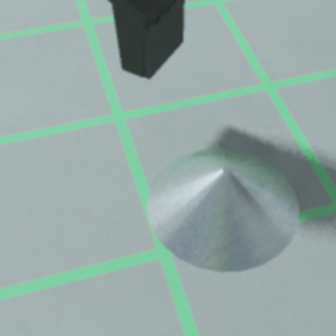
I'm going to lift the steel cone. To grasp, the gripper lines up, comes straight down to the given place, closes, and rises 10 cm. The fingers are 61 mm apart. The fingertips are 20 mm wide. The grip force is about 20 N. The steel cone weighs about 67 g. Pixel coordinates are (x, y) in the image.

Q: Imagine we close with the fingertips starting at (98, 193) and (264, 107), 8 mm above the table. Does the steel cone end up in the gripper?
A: No
